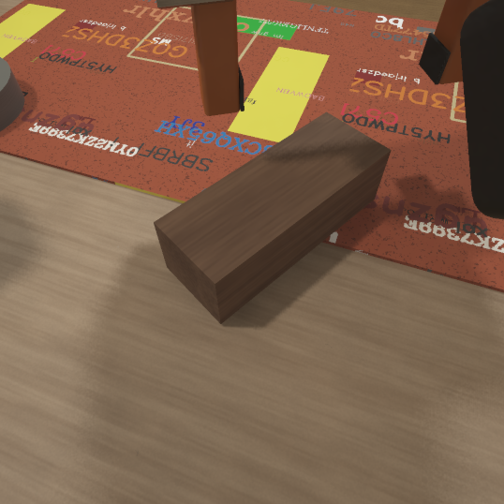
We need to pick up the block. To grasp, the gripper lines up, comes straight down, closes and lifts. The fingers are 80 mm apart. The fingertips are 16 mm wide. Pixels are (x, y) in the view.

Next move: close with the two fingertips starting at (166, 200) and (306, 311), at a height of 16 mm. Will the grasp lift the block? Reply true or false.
true
